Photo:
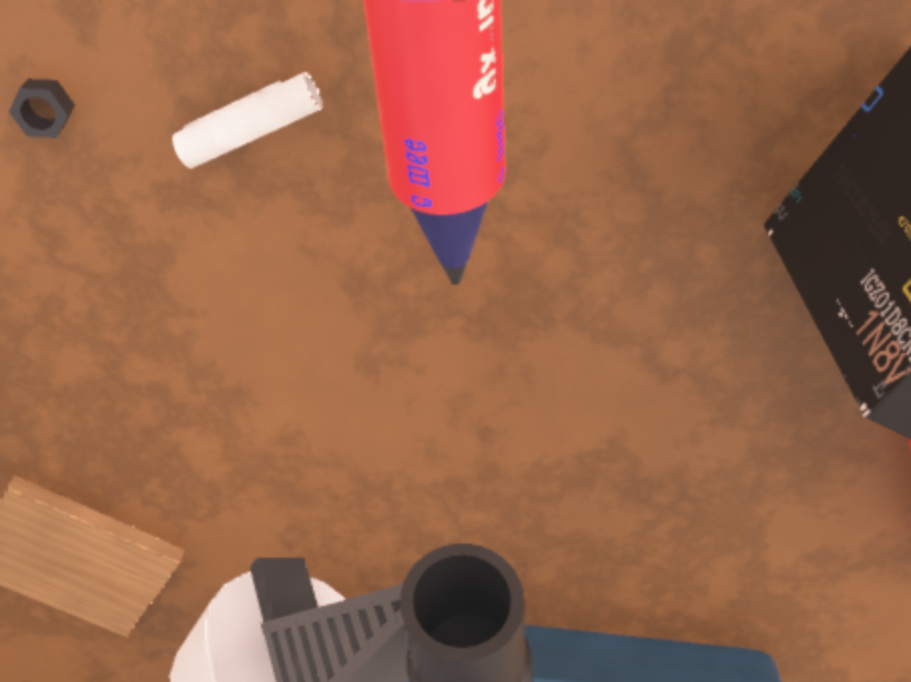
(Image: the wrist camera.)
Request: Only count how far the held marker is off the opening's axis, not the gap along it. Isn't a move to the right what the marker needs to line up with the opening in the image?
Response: No

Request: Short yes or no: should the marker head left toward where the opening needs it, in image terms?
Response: Yes

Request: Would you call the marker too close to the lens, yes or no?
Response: No
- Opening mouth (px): (461, 599)
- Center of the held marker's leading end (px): (455, 280)
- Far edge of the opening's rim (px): (457, 555)
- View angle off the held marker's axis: 42°
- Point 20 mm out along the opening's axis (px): (455, 549)
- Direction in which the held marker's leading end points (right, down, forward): [0.11, 0.65, 0.75]
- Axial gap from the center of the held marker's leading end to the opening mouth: 57.9 mm
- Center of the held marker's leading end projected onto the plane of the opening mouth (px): (471, 467)
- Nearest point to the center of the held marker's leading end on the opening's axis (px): (441, 428)
